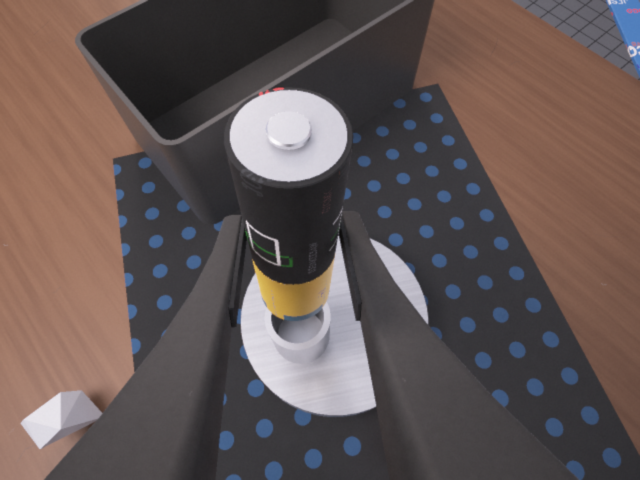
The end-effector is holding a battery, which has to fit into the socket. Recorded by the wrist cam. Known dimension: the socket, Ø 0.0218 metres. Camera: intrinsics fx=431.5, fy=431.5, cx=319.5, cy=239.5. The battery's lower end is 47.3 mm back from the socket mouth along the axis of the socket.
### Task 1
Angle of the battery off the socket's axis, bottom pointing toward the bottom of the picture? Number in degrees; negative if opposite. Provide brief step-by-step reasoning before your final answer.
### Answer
Bottom at (295, 288)
50 mm back along its center line: (291, 199)
If it were straight, that would be at (279, 207)
The difference has a component of 7.7 px toward the top of the picture
At about 4.31 px/mm, that's 7.7 / 4.31 = 1.8 mm
Its tail end leans asin(1.8 / 50) = 2° that way, so its bottom points toward the bottom of the picture
Answer: +2

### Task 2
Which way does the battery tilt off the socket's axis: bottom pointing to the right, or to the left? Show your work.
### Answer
Bottom at (295, 288)
50 mm back along its center line: (291, 199)
If it were straight, that would be at (279, 207)
The difference has a component of 11.4 px to the right
At about 4.95 px/mm, that's 11.4 / 4.95 = 2.3 mm
Its tail end leans asin(2.3 / 50) = 3° that way, so its bottom points to the left
Answer: left

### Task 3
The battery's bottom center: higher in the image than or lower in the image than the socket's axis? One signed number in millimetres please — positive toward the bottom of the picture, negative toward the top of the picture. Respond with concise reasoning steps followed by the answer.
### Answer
Bottom at (295, 288), socket at (297, 316)
Gap along the axis ≈ 47.3 mm
Pushed straight in, it lands at (302, 325)
Its miss has a component of 9.2 px toward the bottom of the picture
Scale that way ≈ 2.42 px/mm
Offset = 9.2 / 2.42 = 3.8 mm
Answer: +3.8
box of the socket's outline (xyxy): [271, 291, 324, 343]
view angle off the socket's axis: 15°
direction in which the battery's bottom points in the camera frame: [-0.04, 0.46, 0.89]
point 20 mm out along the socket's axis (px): (294, 302)
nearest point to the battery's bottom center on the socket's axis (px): (289, 276)
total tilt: 3°
